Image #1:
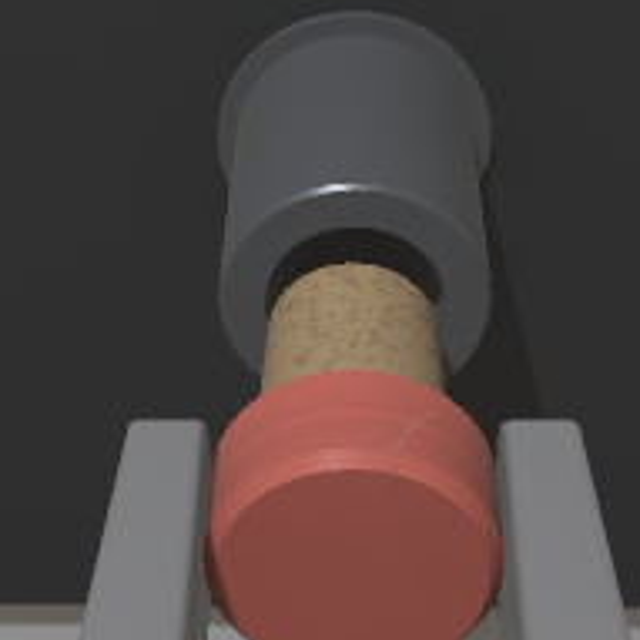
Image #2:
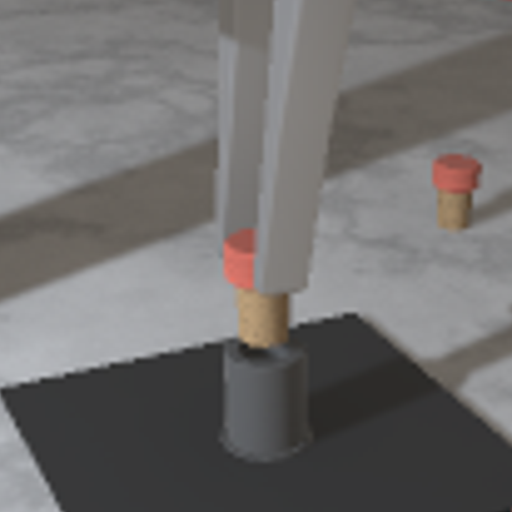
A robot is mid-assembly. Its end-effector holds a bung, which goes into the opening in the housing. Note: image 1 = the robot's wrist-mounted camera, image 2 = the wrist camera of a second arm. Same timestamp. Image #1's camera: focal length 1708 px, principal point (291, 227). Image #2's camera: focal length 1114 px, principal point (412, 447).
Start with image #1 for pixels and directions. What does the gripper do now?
It's lined up and straight, so push it straight in.
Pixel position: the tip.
(352, 334)
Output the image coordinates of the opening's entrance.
(354, 304)
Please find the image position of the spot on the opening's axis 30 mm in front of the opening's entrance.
(355, 534)
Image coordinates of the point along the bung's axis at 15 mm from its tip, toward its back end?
(353, 444)
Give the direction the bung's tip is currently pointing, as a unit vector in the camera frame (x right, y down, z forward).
[0.03, -0.52, 0.85]
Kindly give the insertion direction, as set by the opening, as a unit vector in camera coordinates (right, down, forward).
[0.03, -0.53, 0.85]
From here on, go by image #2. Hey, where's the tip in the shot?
(264, 335)
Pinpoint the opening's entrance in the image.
(264, 348)
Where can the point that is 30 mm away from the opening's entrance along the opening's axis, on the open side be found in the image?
(261, 254)
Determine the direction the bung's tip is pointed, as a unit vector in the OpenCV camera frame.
[-0.04, 0.84, 0.54]
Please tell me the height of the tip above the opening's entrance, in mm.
4.5 mm
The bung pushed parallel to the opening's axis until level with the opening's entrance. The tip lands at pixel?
(265, 348)
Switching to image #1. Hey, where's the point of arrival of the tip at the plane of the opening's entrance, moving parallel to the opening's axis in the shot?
(352, 305)
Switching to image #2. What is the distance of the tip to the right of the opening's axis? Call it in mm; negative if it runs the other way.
0.2
